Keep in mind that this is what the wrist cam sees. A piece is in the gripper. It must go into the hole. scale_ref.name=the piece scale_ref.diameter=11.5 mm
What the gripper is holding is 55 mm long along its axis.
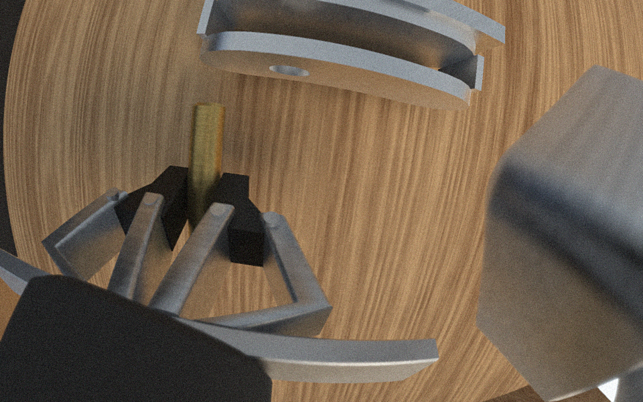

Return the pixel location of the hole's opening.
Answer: (289,70)
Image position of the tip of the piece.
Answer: (209,103)
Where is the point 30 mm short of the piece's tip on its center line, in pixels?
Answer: (203,191)
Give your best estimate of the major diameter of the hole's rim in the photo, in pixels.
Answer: 41 px
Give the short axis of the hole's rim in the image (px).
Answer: 9 px
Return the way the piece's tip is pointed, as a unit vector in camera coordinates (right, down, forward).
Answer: [0.12, -0.96, -0.24]
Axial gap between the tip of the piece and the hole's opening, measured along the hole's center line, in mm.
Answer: 15.7 mm
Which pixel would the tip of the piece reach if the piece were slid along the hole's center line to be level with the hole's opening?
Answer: (217,58)
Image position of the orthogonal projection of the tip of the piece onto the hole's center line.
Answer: (282,113)
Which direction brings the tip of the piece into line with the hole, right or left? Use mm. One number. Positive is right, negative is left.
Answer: +25.3
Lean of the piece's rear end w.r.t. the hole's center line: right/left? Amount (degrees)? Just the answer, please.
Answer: right, 2°
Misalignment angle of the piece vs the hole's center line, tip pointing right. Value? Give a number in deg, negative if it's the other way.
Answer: -2
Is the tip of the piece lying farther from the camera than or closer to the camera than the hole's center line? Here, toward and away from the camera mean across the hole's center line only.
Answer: closer
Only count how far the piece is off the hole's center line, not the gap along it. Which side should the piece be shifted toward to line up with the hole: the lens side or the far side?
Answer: the far side
